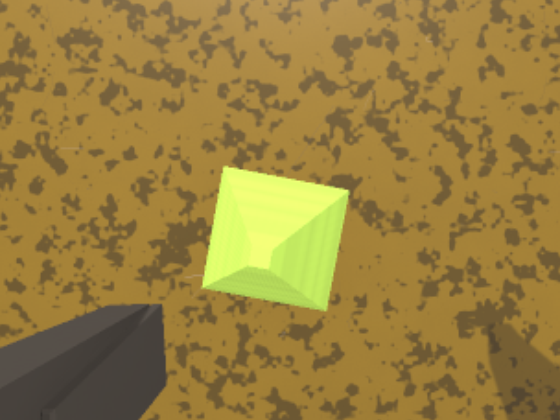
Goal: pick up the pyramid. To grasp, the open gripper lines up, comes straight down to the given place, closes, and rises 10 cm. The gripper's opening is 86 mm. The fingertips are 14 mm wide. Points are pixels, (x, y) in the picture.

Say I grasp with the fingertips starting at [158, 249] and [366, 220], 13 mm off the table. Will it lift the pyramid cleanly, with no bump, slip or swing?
No
